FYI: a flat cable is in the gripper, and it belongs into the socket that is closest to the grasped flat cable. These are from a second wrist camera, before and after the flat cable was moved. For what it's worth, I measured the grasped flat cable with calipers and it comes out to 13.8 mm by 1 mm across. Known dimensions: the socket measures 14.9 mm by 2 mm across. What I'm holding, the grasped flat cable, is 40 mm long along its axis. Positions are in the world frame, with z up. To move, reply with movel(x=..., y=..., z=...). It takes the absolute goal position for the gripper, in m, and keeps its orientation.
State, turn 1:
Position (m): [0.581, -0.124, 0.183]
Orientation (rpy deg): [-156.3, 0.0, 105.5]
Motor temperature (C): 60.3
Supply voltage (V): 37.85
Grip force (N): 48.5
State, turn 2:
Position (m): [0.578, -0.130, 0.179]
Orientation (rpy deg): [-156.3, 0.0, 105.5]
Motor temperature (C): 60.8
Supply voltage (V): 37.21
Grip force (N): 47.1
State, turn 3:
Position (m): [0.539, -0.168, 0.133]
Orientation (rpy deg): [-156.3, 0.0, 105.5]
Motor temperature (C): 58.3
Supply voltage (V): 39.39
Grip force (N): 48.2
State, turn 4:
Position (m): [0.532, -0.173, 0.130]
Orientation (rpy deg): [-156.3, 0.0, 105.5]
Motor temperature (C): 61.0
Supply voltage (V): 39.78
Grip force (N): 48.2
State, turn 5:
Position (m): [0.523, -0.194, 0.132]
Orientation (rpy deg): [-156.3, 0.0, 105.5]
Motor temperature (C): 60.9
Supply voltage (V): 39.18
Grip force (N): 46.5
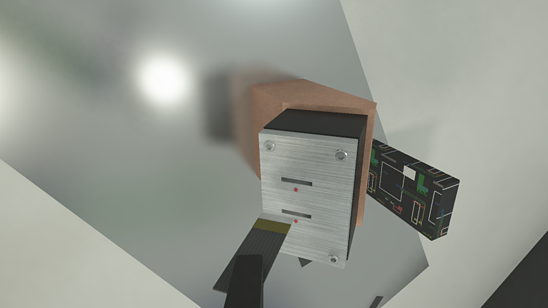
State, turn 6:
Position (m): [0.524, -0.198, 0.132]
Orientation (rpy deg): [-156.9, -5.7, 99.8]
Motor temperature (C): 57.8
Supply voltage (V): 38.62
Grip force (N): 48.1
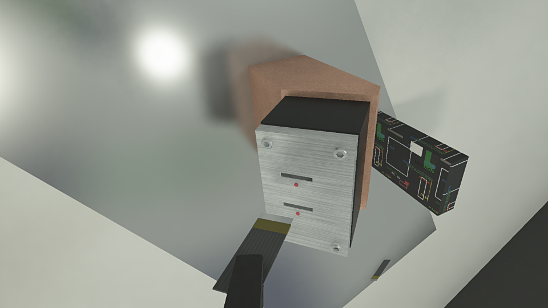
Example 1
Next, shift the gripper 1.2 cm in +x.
movel(x=0.536, y=-0.198, z=0.132)
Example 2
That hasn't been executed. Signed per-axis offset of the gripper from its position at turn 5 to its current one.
[0.001, -0.004, 0.000]
